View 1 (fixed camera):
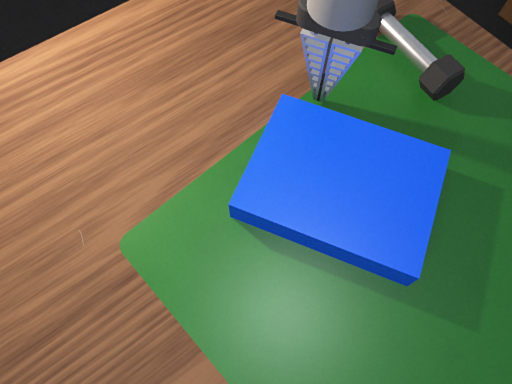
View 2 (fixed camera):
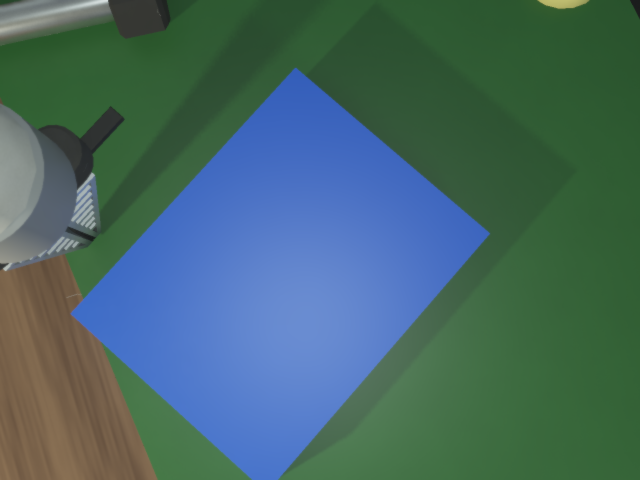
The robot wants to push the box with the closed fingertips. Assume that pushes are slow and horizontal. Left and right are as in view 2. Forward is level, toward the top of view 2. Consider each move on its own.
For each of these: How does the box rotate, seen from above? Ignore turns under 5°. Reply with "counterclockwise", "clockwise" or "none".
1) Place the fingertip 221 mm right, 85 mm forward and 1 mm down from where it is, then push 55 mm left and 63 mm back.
none
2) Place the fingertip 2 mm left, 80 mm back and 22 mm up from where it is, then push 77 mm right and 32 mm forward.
none
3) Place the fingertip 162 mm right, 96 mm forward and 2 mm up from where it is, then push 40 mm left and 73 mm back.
counterclockwise
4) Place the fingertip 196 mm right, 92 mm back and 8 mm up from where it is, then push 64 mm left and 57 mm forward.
none
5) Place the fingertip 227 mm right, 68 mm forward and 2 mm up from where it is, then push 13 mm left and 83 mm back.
clockwise
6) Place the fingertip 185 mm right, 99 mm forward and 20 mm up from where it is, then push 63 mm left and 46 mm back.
counterclockwise
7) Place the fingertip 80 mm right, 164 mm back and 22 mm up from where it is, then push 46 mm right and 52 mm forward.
counterclockwise
